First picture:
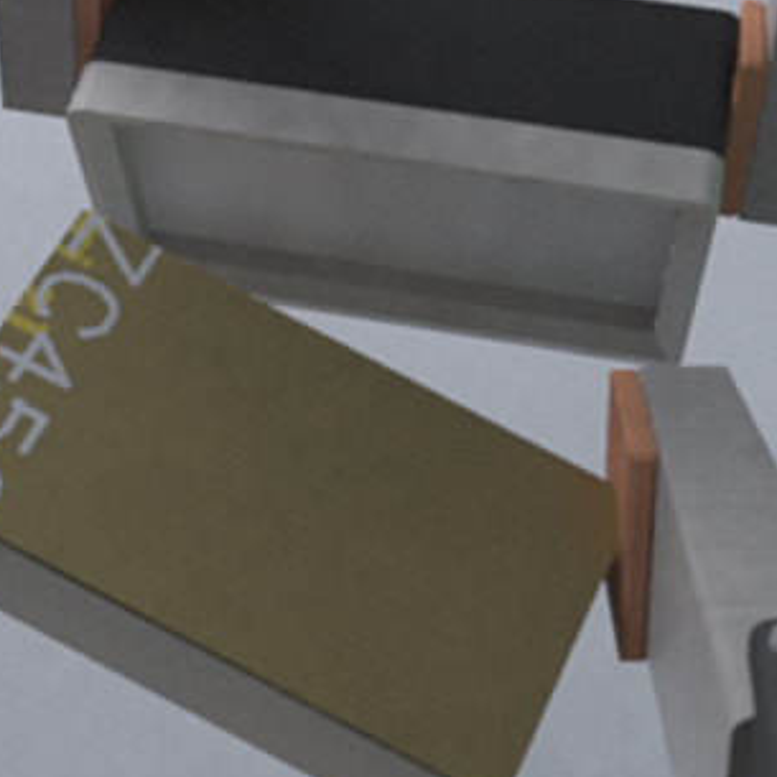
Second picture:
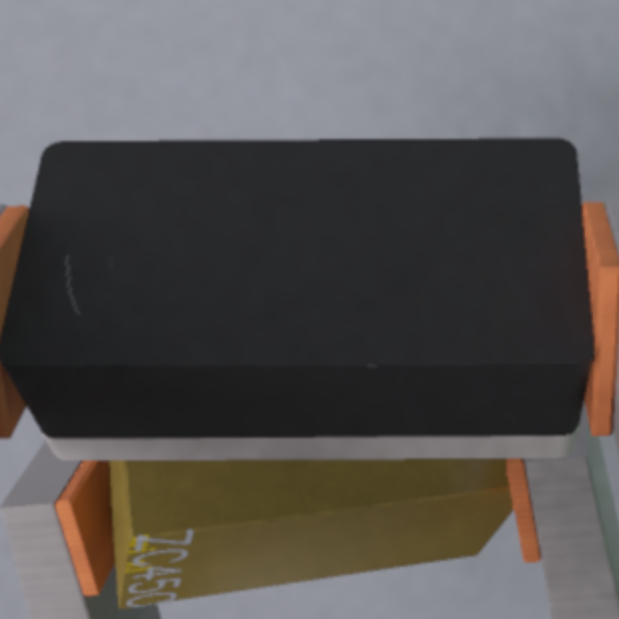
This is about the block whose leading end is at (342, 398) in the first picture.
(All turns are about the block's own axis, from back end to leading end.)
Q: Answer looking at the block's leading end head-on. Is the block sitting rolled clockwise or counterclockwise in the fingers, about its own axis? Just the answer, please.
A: counterclockwise
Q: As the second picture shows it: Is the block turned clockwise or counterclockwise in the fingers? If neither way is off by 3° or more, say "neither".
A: counterclockwise
